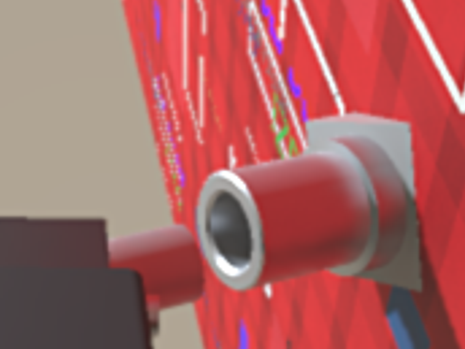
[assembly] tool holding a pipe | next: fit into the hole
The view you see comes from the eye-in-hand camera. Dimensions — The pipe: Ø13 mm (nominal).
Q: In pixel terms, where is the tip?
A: (186, 263)
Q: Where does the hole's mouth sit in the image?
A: (227, 232)
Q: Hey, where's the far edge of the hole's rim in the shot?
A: (208, 236)
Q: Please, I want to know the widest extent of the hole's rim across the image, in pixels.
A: 79 px
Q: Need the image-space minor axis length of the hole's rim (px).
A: 40 px
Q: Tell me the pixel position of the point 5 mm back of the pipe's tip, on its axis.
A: (158, 269)
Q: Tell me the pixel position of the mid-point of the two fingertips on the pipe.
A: (48, 291)
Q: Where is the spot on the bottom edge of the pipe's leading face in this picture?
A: (195, 301)
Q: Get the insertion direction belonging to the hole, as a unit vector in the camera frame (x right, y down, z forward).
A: [0.90, -0.20, 0.40]
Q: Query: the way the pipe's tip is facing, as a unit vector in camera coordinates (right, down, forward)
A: [0.92, -0.21, 0.33]
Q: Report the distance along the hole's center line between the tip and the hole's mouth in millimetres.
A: 9.8 mm
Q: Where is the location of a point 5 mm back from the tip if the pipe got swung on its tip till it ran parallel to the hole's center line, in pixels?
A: (159, 269)
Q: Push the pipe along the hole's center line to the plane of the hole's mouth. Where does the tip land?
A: (236, 250)
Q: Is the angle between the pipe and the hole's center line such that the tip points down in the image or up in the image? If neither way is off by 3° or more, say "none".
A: none
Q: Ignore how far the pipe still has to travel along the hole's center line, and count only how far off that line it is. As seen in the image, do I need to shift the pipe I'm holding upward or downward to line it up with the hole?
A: upward
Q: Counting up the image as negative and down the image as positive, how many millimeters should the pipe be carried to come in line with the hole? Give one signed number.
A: -3.4 mm
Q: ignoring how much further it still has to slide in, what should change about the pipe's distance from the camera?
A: make it farther
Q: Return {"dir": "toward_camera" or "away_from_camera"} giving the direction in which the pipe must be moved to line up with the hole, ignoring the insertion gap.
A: {"dir": "away_from_camera"}
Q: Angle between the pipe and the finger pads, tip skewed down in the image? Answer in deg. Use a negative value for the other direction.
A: -2
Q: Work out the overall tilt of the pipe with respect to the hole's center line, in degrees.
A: 4°
